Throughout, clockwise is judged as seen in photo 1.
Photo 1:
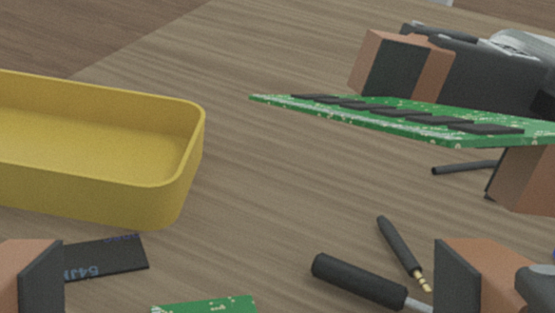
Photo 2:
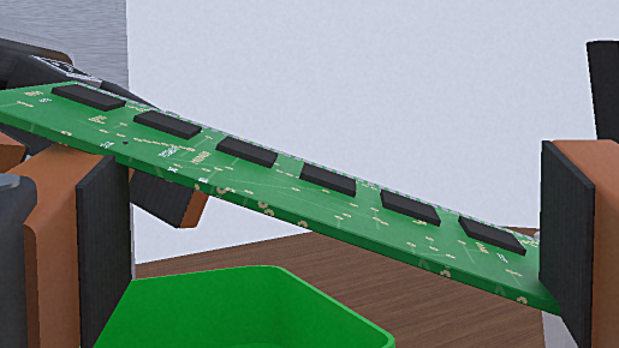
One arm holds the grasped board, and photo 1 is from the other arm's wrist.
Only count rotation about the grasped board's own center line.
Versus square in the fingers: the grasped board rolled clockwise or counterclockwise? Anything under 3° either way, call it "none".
Counterclockwise
